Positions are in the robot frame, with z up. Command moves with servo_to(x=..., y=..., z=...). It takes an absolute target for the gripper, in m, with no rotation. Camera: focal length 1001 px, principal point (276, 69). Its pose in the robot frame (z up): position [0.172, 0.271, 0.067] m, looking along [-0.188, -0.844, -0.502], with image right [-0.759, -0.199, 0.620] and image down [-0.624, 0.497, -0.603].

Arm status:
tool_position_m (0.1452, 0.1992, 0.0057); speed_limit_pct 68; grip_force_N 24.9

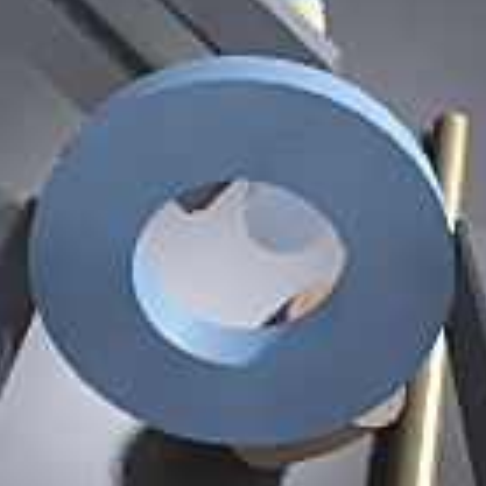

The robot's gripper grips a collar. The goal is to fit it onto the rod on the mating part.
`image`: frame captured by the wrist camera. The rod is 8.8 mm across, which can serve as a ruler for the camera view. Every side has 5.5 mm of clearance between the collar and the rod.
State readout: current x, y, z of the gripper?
(0.1452, 0.1992, 0.0057)

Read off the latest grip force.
24.9 N
